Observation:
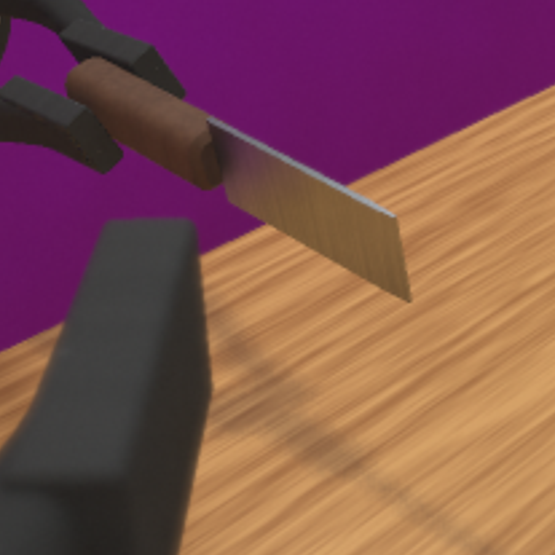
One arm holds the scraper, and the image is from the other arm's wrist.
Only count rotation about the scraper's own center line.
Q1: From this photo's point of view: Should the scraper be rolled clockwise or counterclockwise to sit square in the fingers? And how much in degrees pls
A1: counterclockwise, 16°
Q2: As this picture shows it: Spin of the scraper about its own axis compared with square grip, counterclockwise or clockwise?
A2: clockwise
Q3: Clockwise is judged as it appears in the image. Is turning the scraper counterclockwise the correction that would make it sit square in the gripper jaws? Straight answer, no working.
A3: yes
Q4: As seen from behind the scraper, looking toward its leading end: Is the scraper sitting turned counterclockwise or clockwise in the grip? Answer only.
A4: counterclockwise
